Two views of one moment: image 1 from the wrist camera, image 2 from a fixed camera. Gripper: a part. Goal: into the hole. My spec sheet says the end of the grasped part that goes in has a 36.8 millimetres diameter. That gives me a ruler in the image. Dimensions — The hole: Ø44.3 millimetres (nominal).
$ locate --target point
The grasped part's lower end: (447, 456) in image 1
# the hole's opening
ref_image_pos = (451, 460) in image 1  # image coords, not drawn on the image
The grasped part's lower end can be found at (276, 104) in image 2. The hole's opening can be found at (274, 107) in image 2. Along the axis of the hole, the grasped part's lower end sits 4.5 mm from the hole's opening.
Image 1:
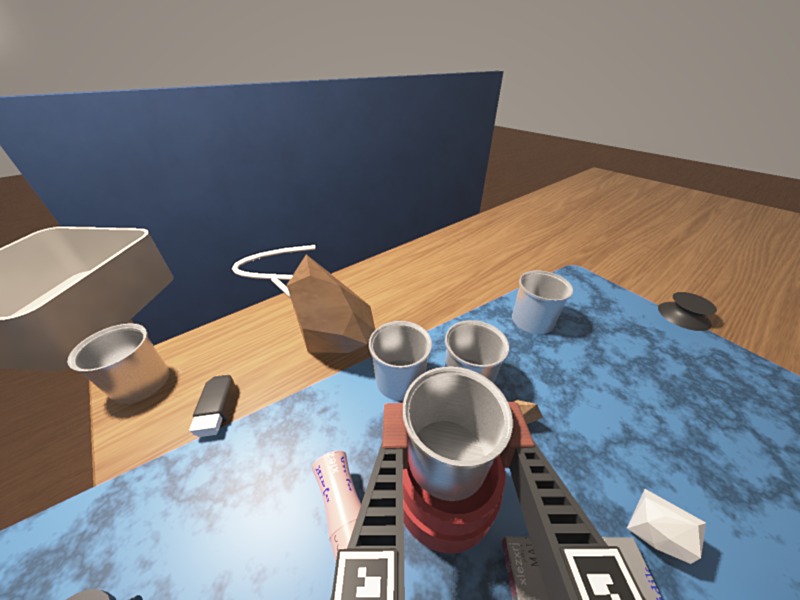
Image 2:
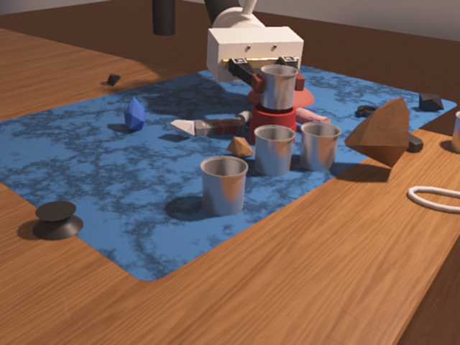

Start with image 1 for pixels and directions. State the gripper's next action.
It's lined up and straight, so guide it straight in.
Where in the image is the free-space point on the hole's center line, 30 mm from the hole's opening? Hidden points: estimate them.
(459, 428)
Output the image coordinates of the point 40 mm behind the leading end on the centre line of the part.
(456, 410)
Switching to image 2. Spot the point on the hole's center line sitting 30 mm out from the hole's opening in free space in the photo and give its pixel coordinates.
(276, 82)
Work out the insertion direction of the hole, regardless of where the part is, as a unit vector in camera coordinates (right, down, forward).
[-0.03, 0.89, 0.45]
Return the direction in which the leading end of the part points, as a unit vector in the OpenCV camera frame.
[-0.04, 0.89, 0.45]
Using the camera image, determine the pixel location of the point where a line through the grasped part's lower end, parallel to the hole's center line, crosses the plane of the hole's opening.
(276, 107)
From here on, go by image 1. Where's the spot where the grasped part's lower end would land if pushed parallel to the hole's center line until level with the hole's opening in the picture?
(446, 460)
